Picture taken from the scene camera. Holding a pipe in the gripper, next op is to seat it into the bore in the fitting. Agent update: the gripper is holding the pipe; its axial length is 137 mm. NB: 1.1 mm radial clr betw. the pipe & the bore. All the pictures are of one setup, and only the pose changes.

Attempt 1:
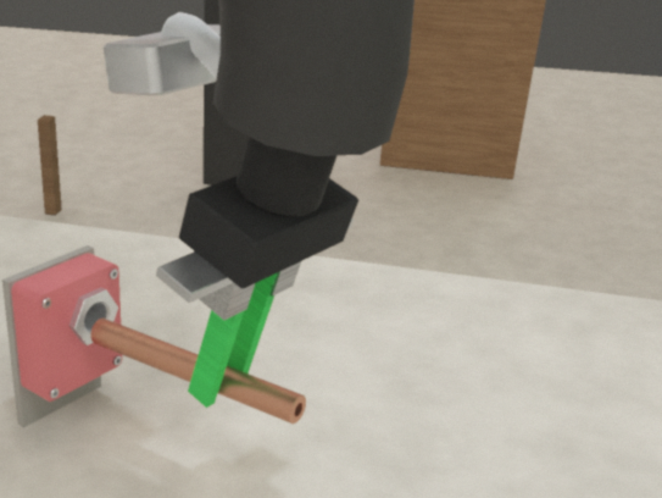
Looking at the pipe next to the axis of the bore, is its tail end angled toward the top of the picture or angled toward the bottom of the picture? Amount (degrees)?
Up, 4 deg

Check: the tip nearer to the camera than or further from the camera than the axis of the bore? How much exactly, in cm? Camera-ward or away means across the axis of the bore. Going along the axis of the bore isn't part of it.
Nearer, 0.4 cm

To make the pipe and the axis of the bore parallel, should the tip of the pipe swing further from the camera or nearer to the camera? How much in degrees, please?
Further, 4 deg
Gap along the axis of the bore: 1.0 cm

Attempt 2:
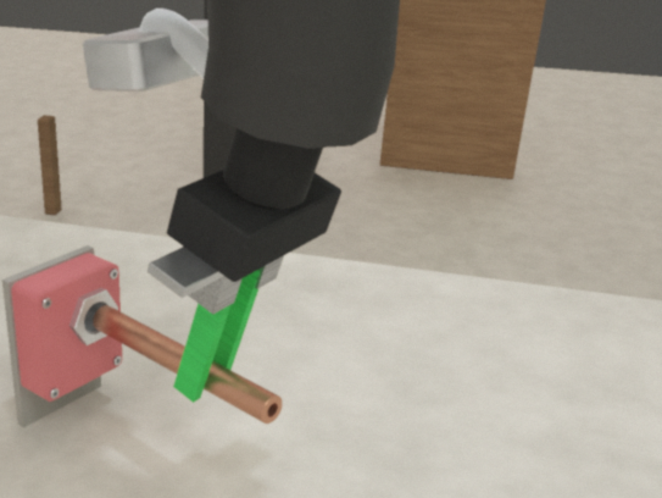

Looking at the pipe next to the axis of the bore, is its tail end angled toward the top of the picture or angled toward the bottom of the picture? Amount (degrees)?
Down, 2 deg

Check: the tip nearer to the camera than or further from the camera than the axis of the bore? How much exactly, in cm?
Further, 0.4 cm

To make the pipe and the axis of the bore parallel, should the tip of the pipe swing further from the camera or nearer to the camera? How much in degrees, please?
Nearer, 3 deg
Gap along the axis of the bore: 0.1 cm

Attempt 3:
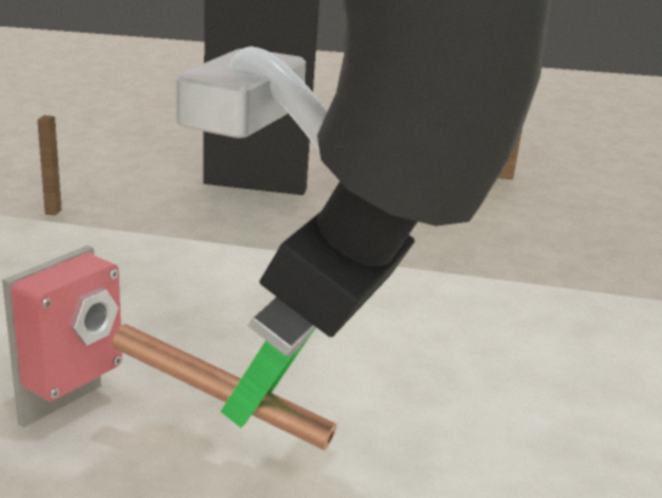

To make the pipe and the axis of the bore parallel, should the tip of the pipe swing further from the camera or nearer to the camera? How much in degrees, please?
Further, 15 deg
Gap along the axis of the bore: 2.2 cm

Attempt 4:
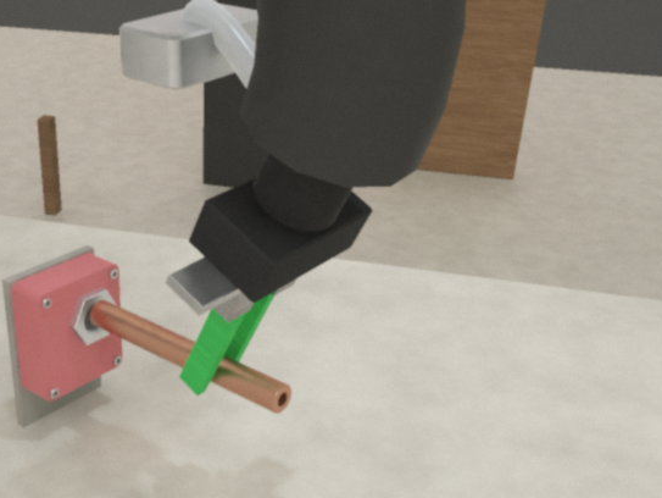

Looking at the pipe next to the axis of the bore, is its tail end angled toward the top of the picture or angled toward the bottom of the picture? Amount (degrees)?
0 deg

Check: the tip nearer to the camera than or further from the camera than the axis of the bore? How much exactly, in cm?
Nearer, 0.4 cm

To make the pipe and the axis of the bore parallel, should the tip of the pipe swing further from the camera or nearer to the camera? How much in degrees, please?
0 deg
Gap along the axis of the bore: 0.4 cm
